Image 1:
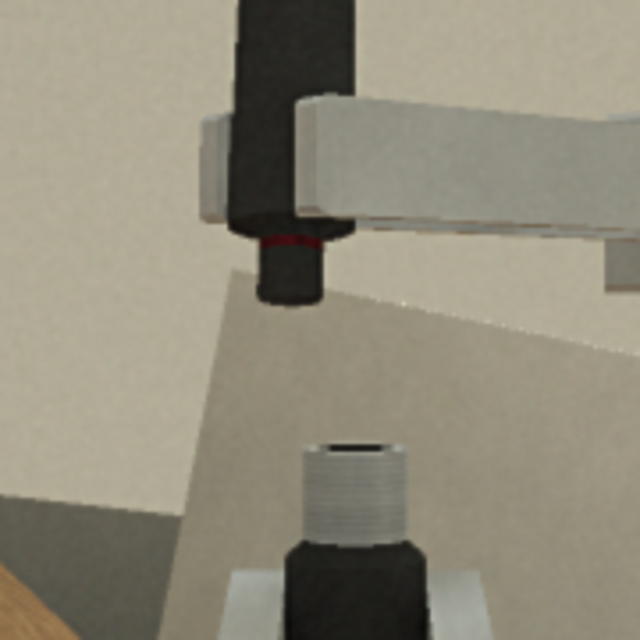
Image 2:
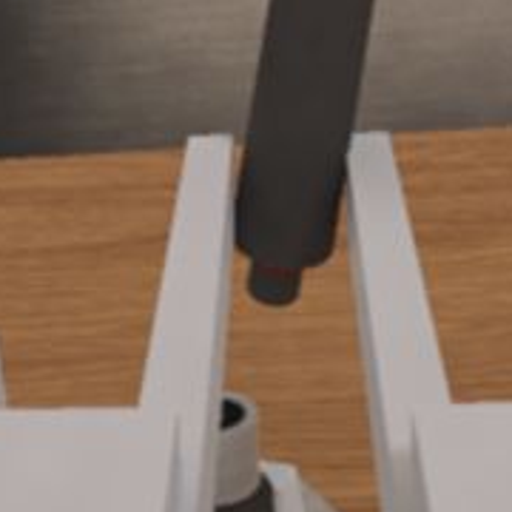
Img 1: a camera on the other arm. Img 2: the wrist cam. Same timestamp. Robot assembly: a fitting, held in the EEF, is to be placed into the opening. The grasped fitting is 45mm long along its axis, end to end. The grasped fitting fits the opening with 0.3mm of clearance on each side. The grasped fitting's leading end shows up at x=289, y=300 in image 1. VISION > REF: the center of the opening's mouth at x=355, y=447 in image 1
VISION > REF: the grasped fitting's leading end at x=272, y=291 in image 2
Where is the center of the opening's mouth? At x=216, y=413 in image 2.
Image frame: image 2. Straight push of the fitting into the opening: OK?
No. Swing the fitting's back end 9 deg to the left and 8 deg away from the viewer, pivoting on its tip. Move the fitting 6 mm to the left and 2 mm toward the viewer. Then push it straight in.
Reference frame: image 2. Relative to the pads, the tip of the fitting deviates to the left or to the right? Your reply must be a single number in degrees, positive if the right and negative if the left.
-10
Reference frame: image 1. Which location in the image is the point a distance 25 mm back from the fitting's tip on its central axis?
x=296, y=24
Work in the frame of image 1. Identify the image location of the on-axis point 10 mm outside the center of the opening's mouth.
x=355, y=326
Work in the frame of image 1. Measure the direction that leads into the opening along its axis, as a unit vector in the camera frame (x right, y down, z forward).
[0.00, 1.00, -0.03]
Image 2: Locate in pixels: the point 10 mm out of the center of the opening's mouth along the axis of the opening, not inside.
x=213, y=323
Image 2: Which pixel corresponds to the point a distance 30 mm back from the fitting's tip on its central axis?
x=316, y=30
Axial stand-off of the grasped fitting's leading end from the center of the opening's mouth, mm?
12 mm
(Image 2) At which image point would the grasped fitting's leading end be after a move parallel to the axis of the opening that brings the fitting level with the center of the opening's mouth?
x=275, y=399
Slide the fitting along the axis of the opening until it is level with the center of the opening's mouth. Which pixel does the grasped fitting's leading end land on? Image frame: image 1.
x=289, y=443
